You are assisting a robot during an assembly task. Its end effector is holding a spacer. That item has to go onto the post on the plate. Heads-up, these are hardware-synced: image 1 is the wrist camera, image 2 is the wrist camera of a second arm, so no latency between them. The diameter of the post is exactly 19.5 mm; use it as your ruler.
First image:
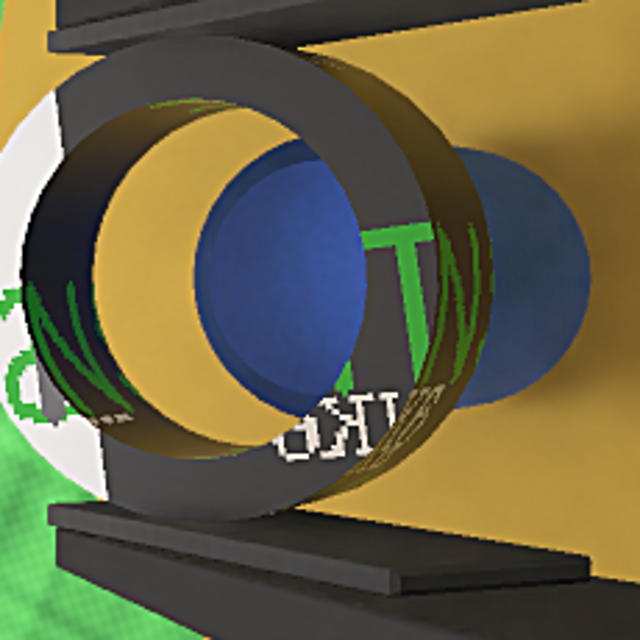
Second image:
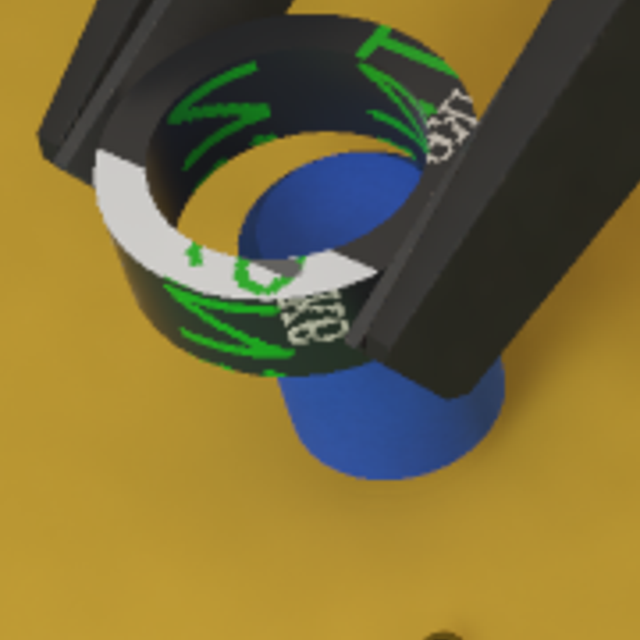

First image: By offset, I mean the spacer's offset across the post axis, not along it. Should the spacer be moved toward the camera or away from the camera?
toward the camera

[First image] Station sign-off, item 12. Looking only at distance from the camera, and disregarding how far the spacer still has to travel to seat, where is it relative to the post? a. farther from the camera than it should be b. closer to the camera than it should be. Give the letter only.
a
